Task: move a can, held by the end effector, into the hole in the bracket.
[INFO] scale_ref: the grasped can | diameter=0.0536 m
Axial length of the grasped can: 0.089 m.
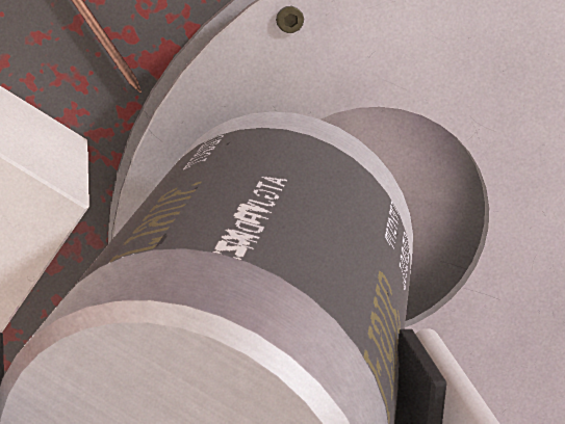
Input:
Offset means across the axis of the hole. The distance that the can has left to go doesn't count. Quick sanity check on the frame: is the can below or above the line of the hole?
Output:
Above
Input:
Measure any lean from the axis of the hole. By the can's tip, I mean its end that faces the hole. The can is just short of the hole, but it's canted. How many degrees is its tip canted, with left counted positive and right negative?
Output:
-22°
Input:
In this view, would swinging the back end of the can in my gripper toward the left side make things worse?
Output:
Yes
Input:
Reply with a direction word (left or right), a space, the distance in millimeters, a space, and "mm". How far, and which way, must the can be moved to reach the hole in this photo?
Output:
right 24.6 mm
